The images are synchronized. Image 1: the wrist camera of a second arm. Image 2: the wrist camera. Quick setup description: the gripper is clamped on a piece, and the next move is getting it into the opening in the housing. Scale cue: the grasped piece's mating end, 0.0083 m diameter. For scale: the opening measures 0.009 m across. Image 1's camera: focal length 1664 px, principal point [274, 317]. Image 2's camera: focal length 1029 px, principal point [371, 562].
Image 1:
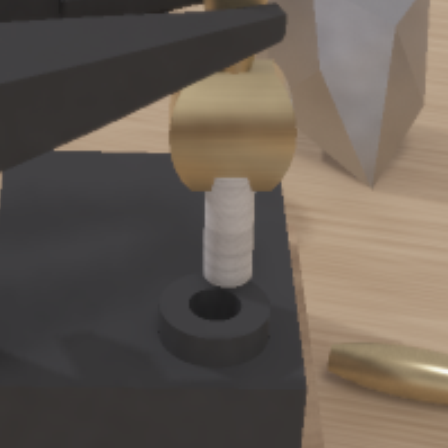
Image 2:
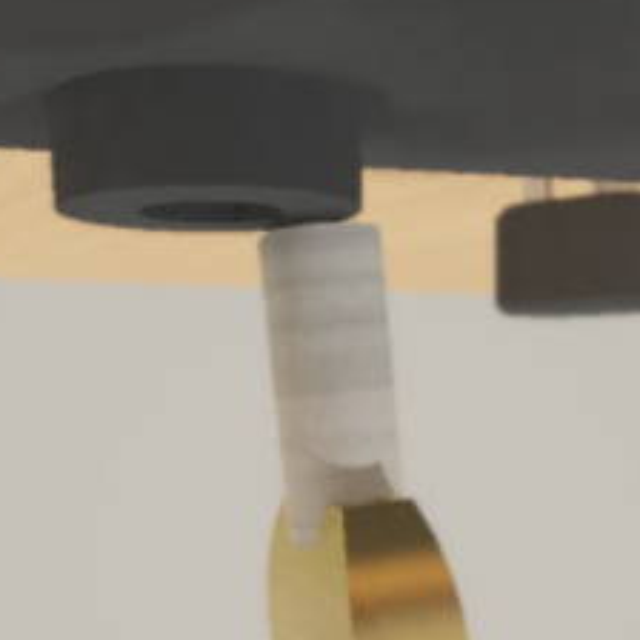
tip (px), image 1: [227, 274]
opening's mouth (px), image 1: [215, 304]
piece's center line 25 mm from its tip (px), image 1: [231, 145]
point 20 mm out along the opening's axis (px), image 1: [221, 206]
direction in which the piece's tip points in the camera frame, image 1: [-0.04, 0.83, 0.55]
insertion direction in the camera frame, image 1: [-0.07, 0.79, 0.61]
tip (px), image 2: [318, 232]
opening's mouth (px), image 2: [211, 212]
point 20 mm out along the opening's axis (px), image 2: [226, 531]
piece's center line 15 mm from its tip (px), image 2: [340, 455]
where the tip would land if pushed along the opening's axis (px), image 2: [318, 222]
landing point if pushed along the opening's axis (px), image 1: [227, 277]
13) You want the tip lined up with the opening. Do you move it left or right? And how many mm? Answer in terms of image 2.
left, 6.8 mm
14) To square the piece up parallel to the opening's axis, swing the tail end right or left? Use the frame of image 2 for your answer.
left
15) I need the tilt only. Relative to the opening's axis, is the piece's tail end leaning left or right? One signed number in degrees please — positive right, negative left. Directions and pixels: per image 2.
4
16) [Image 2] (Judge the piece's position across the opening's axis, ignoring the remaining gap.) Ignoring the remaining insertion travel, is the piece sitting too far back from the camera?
Yes.
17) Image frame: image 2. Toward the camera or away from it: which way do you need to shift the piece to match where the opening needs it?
Toward
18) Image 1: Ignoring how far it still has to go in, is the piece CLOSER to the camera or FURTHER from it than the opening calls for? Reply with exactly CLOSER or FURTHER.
FURTHER
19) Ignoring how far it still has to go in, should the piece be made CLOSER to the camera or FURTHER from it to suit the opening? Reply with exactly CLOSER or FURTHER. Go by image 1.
CLOSER
